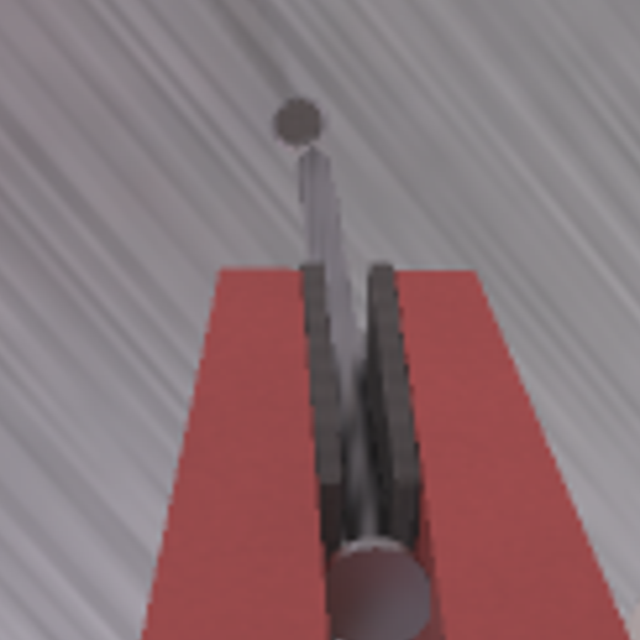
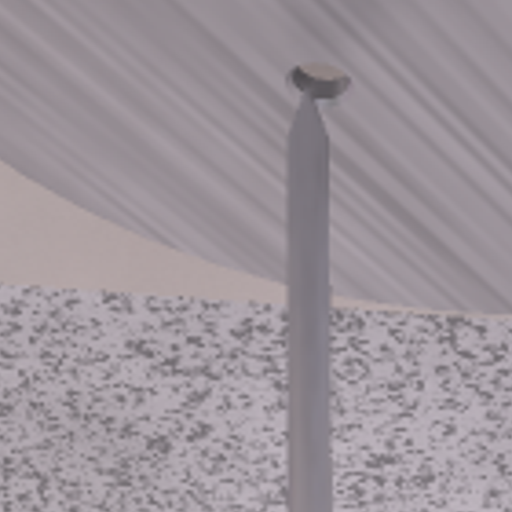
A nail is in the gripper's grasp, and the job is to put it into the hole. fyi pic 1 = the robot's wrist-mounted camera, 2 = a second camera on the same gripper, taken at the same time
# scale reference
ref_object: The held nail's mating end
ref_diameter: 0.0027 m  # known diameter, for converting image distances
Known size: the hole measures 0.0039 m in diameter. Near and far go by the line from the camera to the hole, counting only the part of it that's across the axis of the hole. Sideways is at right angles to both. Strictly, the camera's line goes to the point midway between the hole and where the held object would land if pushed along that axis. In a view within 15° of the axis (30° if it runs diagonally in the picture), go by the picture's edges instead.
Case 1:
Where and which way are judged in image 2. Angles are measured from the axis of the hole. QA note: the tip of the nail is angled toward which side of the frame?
Left
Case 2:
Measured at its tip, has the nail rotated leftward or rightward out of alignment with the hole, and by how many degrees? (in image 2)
Leftward, 8°
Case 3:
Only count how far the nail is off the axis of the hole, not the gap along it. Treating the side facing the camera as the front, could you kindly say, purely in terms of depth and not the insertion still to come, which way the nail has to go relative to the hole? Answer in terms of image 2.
Toward the back
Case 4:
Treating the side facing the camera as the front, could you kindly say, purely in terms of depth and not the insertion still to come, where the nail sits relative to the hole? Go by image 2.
In front of it
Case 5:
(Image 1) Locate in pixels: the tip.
(311, 148)
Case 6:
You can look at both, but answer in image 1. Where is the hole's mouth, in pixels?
(300, 125)
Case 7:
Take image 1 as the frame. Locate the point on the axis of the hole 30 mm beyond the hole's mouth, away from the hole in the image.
(383, 267)
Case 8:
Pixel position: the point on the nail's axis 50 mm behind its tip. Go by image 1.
(353, 447)
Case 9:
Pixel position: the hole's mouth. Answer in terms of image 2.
(319, 85)
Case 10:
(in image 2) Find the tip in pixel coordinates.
(307, 89)
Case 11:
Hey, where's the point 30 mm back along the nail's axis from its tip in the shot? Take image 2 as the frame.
(309, 483)
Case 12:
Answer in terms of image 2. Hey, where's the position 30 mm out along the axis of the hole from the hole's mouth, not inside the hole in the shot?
(255, 475)
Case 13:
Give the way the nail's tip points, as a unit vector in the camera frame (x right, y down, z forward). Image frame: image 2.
[0.00, -0.90, 0.43]
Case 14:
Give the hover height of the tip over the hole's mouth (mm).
1.5 mm
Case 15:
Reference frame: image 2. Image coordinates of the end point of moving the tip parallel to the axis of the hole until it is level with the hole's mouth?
(310, 71)
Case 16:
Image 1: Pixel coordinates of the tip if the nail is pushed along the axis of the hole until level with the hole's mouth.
(307, 142)
